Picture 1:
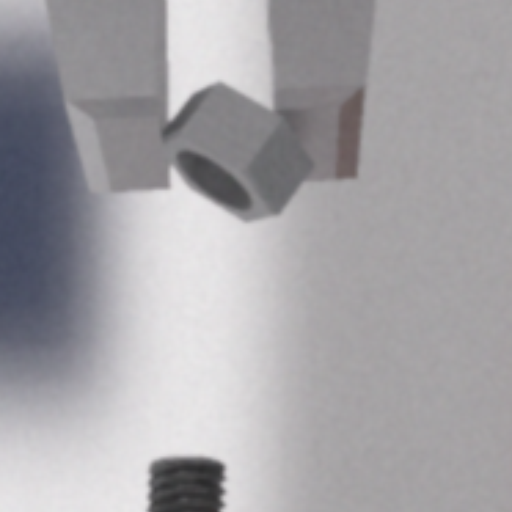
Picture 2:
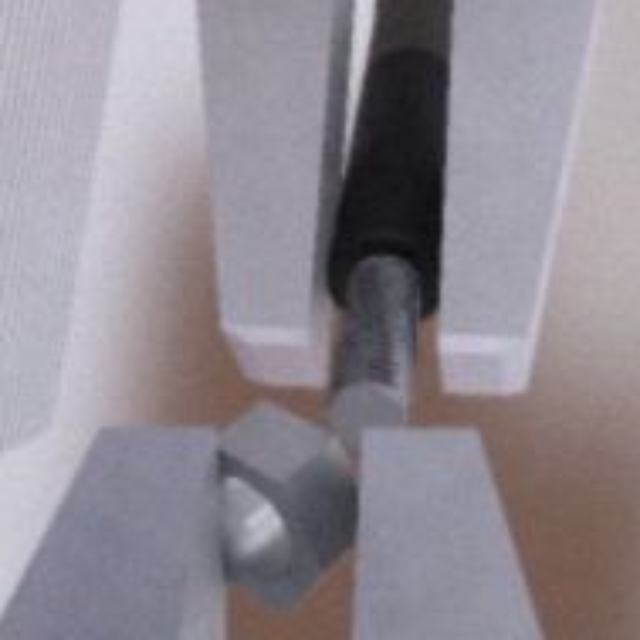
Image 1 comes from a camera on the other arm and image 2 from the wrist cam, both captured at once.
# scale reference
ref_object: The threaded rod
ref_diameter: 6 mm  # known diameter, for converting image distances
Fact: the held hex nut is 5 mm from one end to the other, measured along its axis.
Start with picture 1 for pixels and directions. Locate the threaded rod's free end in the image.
(187, 464)
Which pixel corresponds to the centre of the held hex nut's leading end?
(214, 180)
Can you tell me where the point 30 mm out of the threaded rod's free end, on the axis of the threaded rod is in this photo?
(200, 102)
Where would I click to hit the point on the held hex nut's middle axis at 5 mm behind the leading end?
(252, 129)
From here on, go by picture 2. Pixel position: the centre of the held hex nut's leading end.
(304, 480)
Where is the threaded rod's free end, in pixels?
(367, 418)
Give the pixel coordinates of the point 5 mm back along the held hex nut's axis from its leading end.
(248, 528)
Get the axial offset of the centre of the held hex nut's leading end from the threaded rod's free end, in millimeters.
18.2
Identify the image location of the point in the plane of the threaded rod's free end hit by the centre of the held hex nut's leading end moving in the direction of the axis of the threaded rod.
(336, 296)
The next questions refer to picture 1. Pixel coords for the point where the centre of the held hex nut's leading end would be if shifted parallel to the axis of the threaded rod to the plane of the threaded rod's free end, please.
(207, 425)
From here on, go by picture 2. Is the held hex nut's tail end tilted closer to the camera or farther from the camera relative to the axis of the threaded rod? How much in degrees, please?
6 degrees farther
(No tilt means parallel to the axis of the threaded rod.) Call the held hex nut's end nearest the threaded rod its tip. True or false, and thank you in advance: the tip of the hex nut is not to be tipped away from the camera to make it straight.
False
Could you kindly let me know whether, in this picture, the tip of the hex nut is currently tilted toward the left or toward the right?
The tip is tilted toward the right.
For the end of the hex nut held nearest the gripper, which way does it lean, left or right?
left
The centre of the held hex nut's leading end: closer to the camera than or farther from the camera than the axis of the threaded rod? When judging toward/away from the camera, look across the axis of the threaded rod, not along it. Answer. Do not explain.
closer
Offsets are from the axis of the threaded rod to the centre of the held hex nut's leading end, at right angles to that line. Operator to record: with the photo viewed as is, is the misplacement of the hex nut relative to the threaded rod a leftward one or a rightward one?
Leftward
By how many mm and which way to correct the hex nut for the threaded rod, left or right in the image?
3.4 mm right
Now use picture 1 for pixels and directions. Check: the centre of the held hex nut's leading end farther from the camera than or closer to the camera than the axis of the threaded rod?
closer
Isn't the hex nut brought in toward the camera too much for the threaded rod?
Yes
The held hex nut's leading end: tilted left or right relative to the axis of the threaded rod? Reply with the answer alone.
left
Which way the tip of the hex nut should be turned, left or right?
It should be turned to the right.
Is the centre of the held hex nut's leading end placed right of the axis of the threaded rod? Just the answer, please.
yes
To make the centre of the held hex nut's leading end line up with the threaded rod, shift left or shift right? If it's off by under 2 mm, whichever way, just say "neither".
neither
